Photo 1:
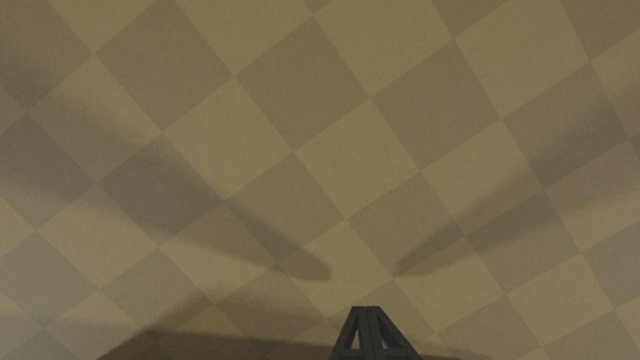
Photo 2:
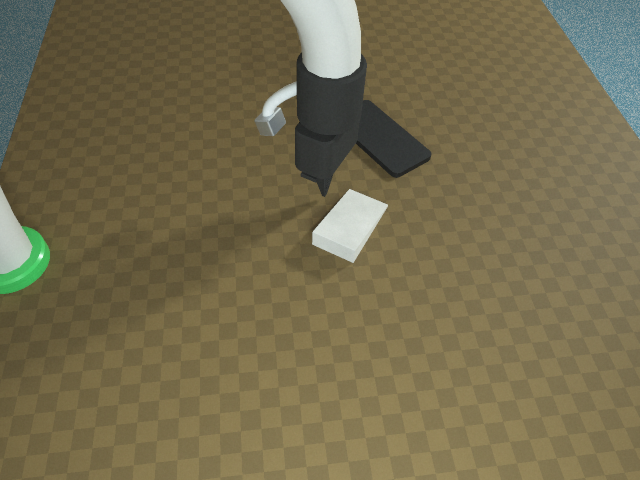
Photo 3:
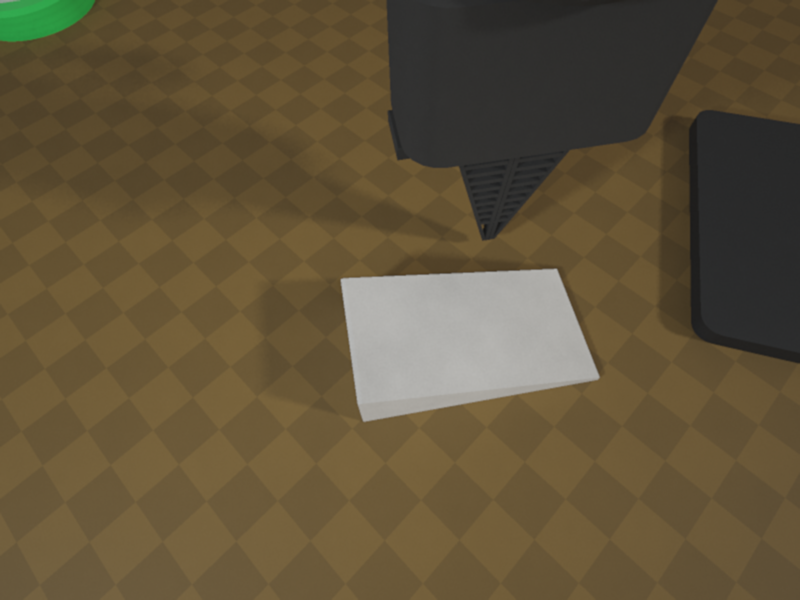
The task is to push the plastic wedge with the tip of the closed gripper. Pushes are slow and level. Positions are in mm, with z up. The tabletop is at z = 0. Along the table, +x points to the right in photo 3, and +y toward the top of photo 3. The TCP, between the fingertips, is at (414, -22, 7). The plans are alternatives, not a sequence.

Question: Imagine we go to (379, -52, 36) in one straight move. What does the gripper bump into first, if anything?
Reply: Nothing

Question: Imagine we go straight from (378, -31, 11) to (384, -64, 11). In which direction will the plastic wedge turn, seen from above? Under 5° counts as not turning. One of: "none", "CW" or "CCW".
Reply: none

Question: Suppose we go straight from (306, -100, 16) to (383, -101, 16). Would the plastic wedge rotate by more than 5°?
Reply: Yes

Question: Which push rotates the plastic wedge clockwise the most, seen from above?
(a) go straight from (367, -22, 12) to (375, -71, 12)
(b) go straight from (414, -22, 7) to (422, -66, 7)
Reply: (b)

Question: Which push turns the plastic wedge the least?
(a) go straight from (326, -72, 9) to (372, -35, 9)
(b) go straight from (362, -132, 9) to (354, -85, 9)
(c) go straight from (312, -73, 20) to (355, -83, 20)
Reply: (c)

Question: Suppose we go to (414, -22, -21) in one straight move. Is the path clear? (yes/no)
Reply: no

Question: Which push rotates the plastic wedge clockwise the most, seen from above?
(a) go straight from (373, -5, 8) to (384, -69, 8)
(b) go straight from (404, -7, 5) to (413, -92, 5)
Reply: (b)

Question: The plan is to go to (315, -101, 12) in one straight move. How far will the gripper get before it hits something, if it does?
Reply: About 43 mm

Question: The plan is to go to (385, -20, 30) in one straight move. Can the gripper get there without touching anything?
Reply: Yes.
